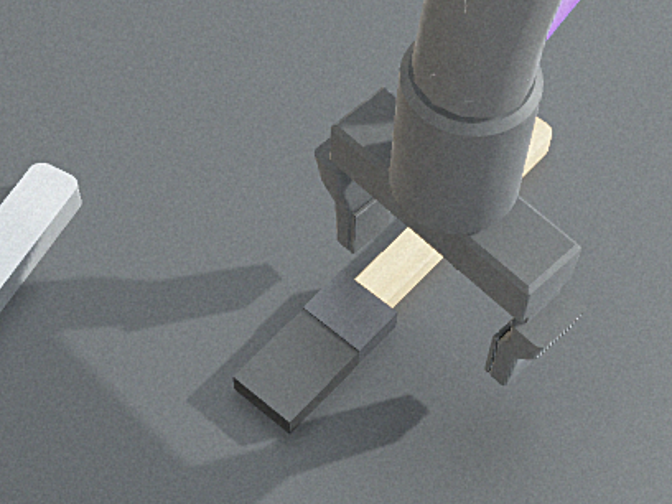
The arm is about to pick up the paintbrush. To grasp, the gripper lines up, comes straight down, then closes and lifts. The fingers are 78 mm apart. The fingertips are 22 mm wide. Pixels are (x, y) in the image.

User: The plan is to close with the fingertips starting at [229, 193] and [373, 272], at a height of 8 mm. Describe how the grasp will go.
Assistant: A finger hits the paintbrush on the way in.
